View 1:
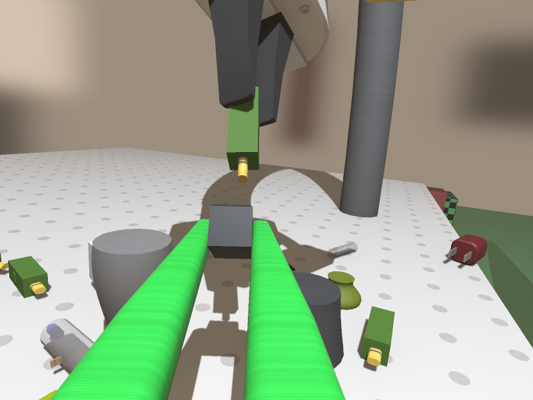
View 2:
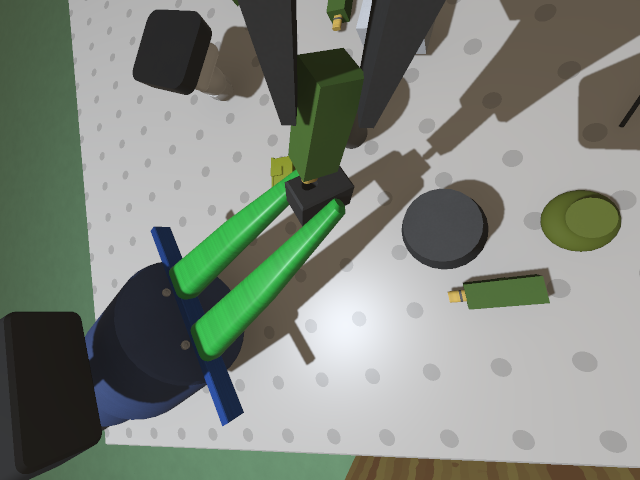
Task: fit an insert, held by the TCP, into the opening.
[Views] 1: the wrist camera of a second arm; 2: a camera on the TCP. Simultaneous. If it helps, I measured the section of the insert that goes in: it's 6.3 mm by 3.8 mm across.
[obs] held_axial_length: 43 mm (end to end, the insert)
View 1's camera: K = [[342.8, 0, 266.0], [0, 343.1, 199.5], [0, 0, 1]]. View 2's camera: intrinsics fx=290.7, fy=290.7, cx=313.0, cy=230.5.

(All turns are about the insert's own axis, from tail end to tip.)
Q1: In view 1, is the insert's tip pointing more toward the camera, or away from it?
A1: Toward
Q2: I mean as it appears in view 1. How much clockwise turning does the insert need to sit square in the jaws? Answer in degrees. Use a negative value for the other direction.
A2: -27
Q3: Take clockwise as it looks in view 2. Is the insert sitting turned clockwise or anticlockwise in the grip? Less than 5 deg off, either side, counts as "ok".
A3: Anticlockwise
